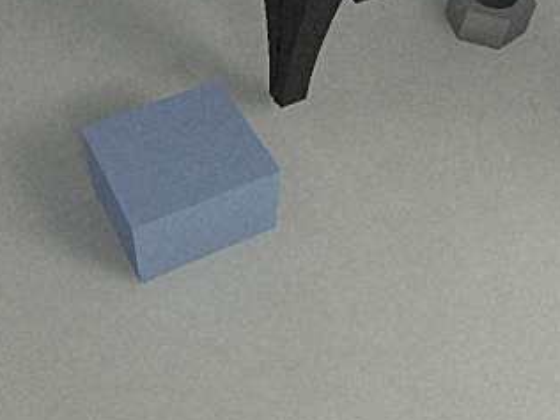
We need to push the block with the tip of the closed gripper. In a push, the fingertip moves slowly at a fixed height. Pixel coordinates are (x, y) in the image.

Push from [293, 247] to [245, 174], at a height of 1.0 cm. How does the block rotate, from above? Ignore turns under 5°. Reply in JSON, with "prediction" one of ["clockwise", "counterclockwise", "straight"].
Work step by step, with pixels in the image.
In the image, it goes mostly up.
The center of mass is at [180, 178]. Projected to the push's height, it's at [181, 193].
The push's line passes right of the center of mass.
Pushing up, right of the center of mass, turns it counterclockwise.
Answer: {"prediction": "counterclockwise"}
